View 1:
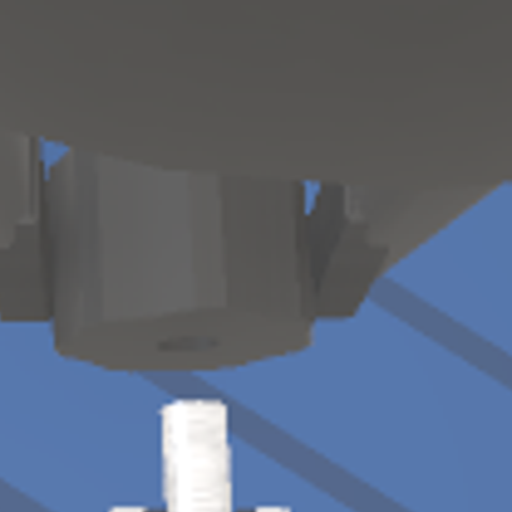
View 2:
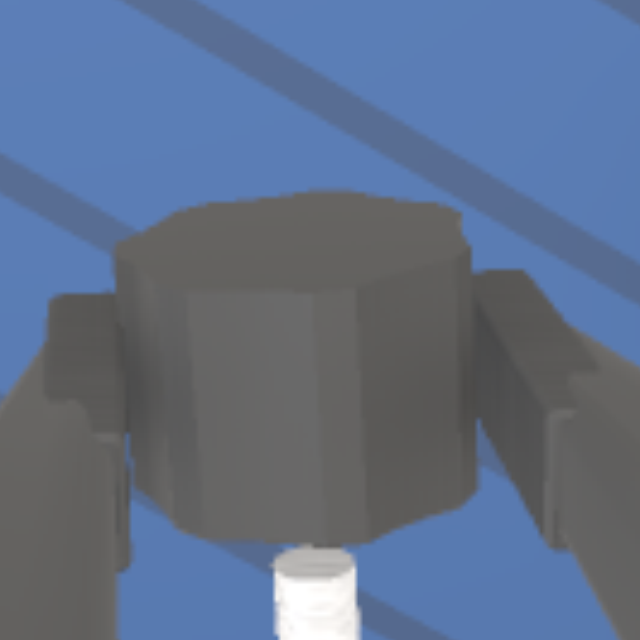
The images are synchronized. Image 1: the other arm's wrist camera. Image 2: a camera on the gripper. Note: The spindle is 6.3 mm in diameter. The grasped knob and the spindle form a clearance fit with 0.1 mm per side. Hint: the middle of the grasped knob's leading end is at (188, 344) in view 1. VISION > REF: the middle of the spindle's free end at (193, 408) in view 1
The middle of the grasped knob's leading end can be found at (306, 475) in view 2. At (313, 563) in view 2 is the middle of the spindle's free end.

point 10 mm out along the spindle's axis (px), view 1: (187, 311)
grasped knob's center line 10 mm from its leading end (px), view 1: (183, 249)
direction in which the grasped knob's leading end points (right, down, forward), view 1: [0.07, 0.97, -0.21]
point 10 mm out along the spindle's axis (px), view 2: (306, 442)
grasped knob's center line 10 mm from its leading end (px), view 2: (299, 353)
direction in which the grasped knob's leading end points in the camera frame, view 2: [0.10, 0.95, 0.31]
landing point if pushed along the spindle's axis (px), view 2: (312, 556)
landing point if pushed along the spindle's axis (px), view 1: (192, 410)

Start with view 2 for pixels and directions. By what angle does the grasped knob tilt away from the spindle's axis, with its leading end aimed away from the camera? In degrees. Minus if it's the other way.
1.2

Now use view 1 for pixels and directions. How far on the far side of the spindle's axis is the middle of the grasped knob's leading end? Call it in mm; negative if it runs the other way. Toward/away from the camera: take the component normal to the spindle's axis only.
1.2
